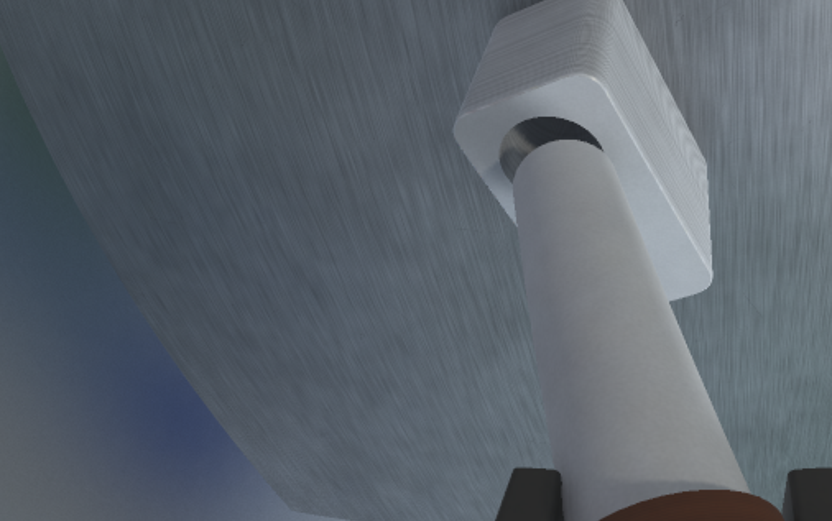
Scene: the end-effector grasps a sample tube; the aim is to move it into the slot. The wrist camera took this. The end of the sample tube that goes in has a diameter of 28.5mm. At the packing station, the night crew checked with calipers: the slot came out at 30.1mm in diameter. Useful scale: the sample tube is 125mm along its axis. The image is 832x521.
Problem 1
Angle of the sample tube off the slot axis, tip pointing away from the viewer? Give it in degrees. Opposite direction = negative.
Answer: +14
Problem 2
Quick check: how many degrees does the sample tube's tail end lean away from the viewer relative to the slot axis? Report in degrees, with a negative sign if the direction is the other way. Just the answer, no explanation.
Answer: -14
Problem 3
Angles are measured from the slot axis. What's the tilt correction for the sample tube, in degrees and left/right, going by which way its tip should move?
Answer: 11° right
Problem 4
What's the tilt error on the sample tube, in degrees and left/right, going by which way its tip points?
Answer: 11° left
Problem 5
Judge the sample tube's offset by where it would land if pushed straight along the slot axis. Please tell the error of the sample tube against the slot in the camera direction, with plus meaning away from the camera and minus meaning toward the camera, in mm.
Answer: +0.9 mm
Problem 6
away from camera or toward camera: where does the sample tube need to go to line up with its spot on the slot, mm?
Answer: toward camera, 0.9 mm
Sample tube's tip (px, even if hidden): (565, 185)
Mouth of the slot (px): (552, 160)
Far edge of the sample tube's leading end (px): (559, 226)
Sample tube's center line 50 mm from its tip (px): (593, 294)
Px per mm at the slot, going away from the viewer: 2.8
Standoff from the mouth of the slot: 0.82 cm
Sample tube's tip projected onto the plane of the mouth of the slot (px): (568, 166)
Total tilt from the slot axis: 18°
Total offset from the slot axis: 0.49 cm
